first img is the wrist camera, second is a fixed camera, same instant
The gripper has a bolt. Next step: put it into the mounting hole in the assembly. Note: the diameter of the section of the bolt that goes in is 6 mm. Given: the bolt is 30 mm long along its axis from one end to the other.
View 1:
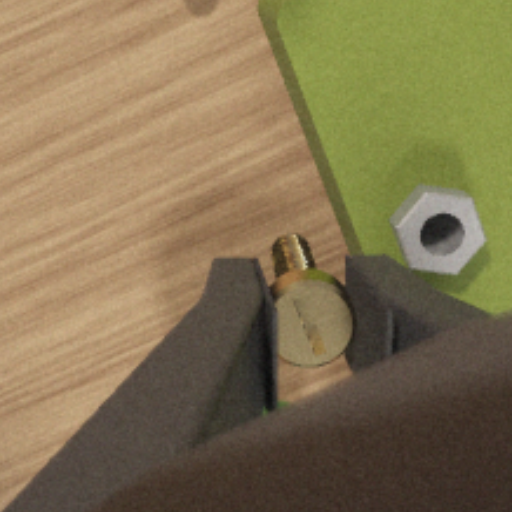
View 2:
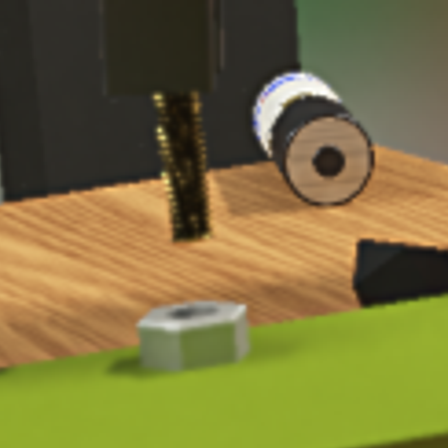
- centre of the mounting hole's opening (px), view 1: [442, 234]
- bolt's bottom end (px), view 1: [290, 251]
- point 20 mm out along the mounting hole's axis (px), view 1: [478, 271]
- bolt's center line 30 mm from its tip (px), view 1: [309, 325]
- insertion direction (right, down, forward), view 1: [0.01, -0.23, 0.97]
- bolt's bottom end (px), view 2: [193, 239]
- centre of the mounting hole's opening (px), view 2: [191, 312]
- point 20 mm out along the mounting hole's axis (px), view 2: [177, 147]
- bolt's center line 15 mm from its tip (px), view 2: [179, 121]
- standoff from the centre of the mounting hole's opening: 4.5 mm
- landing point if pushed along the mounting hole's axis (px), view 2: [196, 274]
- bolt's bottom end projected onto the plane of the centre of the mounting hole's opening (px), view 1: [287, 244]
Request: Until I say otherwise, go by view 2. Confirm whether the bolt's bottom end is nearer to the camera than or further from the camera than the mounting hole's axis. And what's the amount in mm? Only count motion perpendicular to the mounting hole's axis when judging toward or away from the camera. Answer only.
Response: further, 23.2 mm
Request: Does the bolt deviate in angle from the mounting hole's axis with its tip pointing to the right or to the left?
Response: right
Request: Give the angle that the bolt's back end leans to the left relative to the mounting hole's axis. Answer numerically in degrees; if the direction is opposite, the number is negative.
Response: 2
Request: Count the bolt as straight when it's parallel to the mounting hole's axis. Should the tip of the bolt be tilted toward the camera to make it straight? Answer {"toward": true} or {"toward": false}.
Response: {"toward": false}
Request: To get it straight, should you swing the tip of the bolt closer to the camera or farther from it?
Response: farther
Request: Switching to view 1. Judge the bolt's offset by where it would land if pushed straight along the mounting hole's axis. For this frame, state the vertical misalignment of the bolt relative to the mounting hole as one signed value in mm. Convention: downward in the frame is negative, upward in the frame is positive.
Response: -1.5 mm
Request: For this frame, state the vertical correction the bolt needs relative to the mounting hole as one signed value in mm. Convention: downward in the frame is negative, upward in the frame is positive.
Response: +1.5 mm
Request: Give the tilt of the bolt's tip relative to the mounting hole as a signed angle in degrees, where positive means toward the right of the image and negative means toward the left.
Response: +2°
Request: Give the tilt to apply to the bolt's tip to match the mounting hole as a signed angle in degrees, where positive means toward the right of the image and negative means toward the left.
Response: -2°
